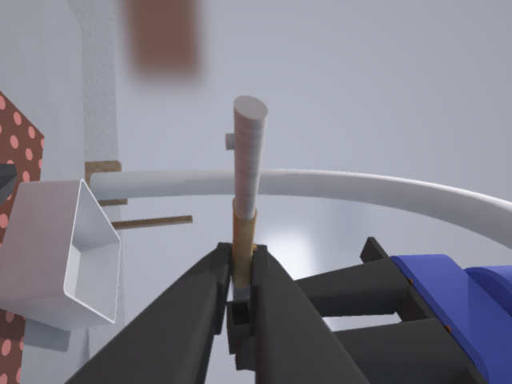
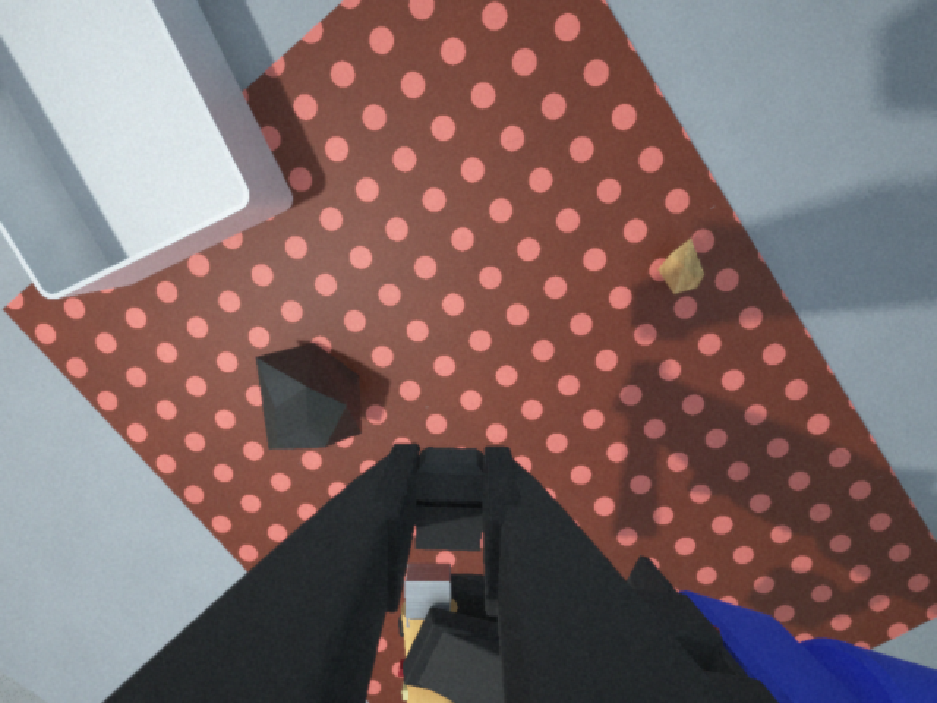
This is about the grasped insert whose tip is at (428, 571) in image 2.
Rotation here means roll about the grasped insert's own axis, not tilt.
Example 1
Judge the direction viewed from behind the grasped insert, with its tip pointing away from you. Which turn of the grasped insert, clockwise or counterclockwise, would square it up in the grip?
clockwise
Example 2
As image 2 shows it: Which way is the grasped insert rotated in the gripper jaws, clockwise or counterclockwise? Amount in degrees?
clockwise, 11 deg
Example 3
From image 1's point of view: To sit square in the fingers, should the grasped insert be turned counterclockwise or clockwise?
clockwise
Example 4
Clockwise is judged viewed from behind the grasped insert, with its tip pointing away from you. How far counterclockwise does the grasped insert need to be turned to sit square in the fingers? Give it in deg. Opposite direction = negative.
-11
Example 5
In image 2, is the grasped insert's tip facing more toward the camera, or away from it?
toward
